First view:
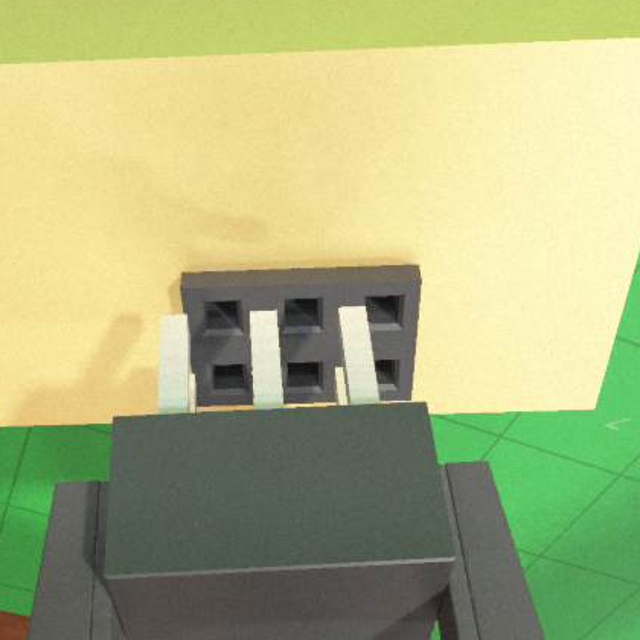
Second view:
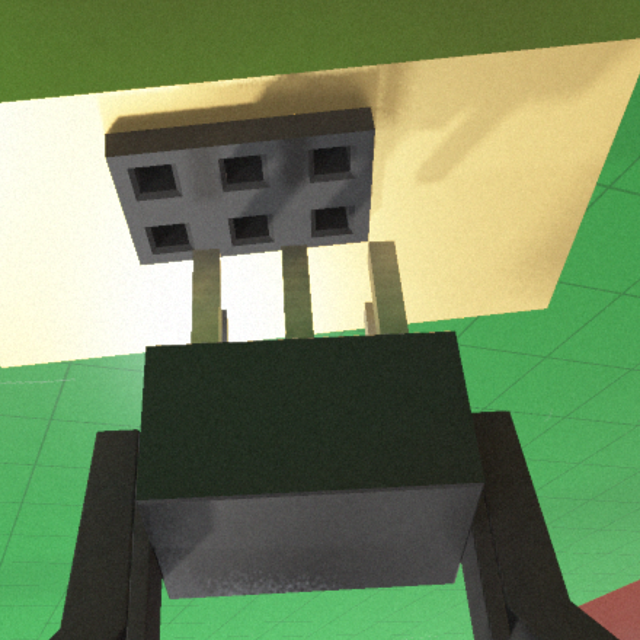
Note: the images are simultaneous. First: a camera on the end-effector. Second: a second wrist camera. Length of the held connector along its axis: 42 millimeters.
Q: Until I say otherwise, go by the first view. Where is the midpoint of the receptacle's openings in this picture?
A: (302, 347)
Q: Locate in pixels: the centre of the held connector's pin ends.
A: (264, 350)
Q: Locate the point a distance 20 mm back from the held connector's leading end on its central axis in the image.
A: (271, 465)
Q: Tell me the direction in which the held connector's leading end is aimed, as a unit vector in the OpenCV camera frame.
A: [-0.06, -0.83, 0.56]
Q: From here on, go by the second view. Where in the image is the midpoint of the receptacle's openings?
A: (248, 203)
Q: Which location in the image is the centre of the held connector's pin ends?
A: (295, 285)
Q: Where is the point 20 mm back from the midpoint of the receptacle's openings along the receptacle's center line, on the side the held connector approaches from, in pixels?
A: (260, 322)
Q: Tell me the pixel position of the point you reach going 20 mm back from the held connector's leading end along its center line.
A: (302, 396)
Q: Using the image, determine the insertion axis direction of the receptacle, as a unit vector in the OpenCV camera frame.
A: [-0.11, -0.90, 0.42]
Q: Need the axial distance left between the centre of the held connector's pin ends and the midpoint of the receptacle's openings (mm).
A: 9.6 mm
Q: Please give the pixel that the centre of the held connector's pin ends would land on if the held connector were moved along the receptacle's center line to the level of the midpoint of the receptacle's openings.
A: (288, 232)
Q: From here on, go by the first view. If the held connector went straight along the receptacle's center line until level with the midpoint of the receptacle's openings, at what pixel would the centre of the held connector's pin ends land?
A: (264, 310)
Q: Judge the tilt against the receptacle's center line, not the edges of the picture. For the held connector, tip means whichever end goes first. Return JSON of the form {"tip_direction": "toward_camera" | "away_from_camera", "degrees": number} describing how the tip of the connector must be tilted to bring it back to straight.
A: {"tip_direction": "away_from_camera", "degrees": 9}
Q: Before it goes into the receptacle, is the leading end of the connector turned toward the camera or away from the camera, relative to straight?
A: toward
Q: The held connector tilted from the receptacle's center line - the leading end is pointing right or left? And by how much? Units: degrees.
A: left, 3°
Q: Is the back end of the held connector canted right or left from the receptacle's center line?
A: right
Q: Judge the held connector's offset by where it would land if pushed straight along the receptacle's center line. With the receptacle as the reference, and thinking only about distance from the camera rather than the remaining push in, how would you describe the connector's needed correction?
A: Further from the camera
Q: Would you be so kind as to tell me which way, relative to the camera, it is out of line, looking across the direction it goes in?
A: Toward the camera
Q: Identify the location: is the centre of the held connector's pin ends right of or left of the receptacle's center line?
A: left
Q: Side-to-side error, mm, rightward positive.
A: -5.6 mm
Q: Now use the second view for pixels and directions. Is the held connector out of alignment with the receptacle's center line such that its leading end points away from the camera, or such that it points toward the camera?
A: away
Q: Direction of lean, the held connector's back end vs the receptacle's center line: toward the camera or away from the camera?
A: toward
